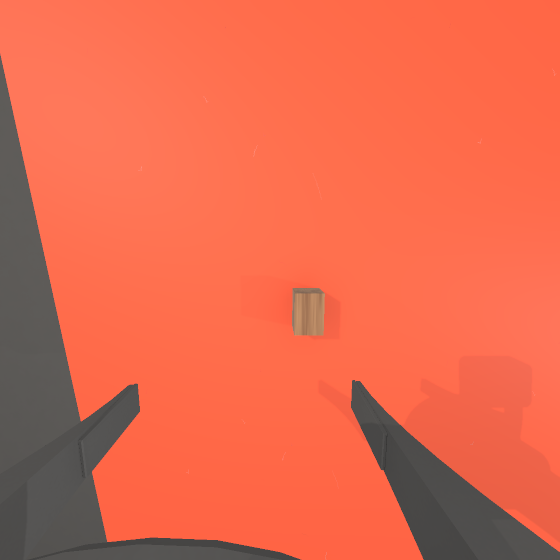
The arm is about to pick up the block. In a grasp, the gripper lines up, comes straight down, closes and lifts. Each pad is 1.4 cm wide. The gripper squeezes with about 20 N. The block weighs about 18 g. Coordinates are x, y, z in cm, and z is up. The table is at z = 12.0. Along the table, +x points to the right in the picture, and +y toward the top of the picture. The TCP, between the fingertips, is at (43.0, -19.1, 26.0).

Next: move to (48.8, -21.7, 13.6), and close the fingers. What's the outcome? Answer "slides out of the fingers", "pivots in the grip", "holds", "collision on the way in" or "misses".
misses

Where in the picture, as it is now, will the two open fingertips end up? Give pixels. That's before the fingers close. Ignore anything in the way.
(268, 344) and (369, 343)

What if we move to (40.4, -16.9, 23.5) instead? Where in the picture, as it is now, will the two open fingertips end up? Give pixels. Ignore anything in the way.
(112, 333) and (292, 331)

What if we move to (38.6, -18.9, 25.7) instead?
(47, 390) and (259, 387)

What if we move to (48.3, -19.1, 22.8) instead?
(256, 363) and (420, 360)

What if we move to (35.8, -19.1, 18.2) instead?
(97, 337) and (228, 336)

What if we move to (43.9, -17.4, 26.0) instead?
(157, 362) and (372, 359)

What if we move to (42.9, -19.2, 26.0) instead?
(137, 400) and (348, 396)
